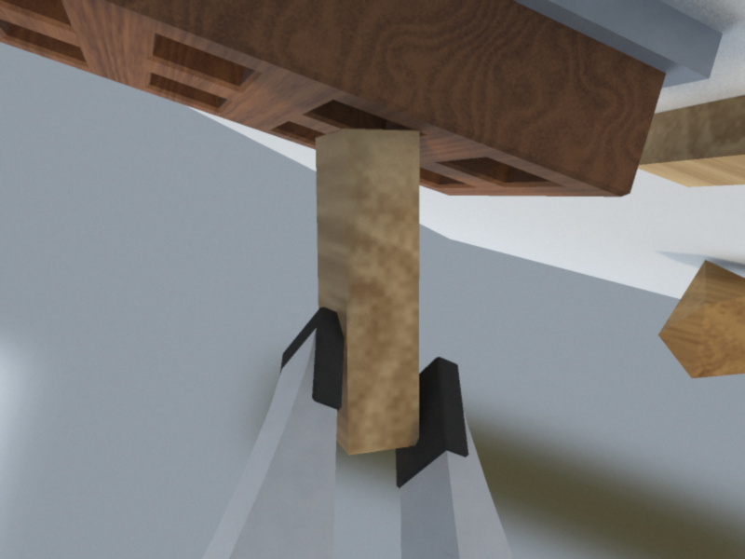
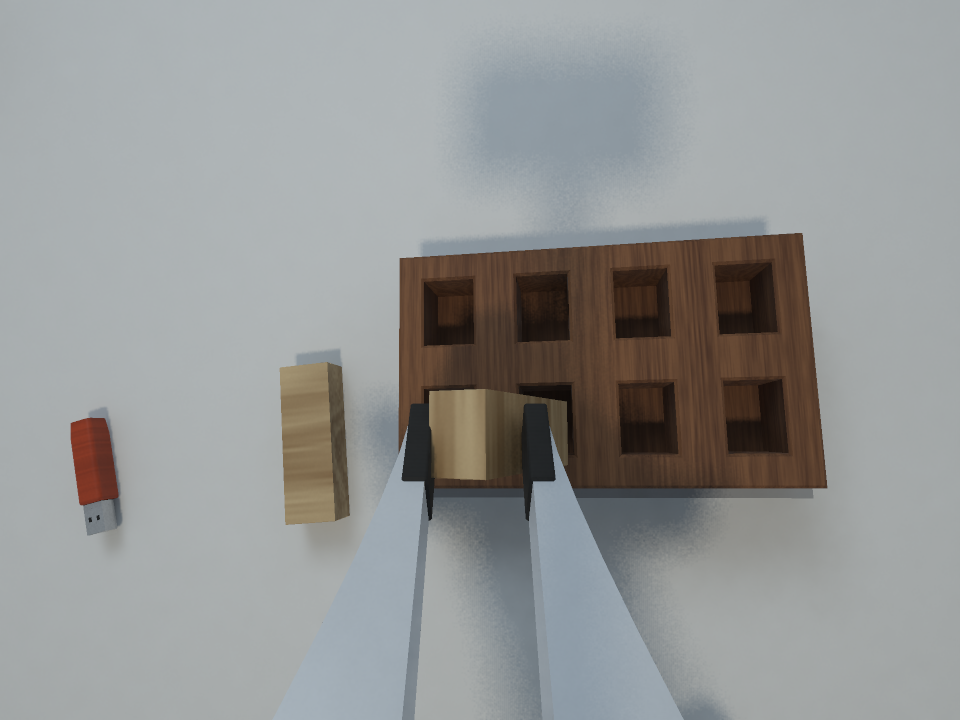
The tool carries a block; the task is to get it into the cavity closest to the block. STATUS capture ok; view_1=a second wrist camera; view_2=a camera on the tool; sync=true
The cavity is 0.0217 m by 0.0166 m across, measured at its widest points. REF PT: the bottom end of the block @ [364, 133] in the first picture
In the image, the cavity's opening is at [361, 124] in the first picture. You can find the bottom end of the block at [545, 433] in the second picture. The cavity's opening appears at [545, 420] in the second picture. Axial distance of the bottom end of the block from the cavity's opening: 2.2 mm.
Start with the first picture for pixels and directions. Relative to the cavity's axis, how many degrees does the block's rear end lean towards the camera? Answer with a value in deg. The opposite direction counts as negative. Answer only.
-5
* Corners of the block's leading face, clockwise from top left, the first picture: [315, 137], [344, 128], [419, 130], [381, 138]
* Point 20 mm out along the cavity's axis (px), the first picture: [331, 225]
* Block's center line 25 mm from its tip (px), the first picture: [365, 268]
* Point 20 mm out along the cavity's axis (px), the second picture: [543, 418]
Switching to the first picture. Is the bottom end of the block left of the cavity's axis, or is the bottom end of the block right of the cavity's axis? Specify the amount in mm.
1.2 mm right
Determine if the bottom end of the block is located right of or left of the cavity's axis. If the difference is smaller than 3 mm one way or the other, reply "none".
none
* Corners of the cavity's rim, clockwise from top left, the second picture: [518, 386], [571, 384], [574, 455], [520, 455]
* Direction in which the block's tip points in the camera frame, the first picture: [-0.01, -0.99, -0.13]
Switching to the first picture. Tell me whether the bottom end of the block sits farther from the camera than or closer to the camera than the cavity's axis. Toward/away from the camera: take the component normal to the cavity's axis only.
Closer
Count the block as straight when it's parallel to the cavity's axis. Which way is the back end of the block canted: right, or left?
It's canted right.
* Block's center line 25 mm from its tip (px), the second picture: [514, 433]
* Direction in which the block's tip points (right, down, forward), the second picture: [0.44, 0.11, 0.89]
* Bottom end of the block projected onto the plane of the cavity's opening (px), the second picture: [546, 433]
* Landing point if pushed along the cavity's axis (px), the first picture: [368, 122]
